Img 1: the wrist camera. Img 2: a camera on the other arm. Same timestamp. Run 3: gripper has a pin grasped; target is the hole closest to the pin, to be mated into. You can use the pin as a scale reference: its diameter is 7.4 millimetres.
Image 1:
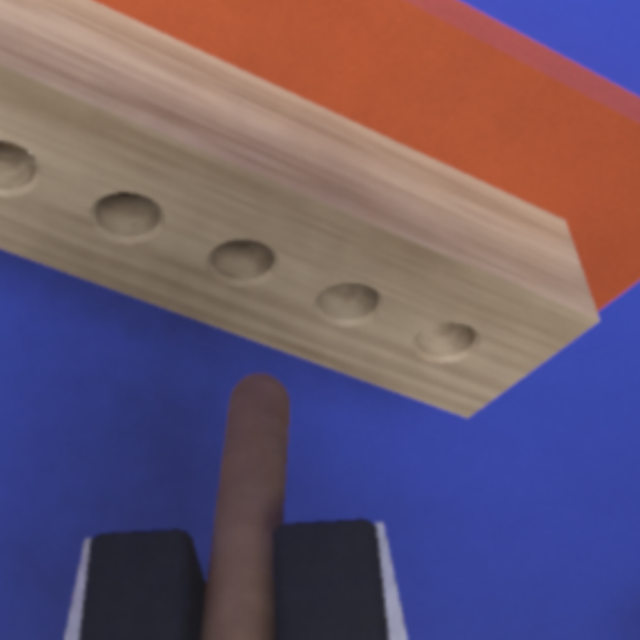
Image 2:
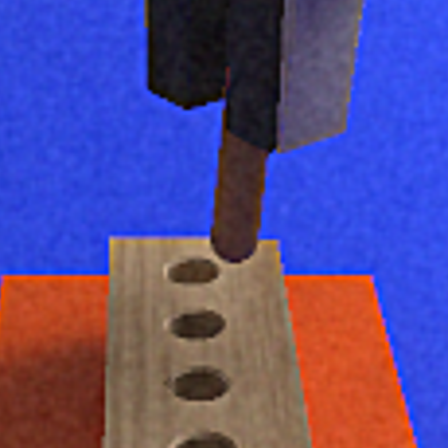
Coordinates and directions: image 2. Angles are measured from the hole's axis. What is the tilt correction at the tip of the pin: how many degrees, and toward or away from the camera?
9° away from the camera

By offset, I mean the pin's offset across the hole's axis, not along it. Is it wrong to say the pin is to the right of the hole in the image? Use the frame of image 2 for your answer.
No

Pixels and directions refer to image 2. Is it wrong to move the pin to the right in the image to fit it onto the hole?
Yes

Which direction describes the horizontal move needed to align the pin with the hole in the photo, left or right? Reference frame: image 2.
Left

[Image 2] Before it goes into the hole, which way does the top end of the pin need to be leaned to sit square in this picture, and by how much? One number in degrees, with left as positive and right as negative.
4°

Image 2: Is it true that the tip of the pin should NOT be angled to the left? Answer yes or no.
yes
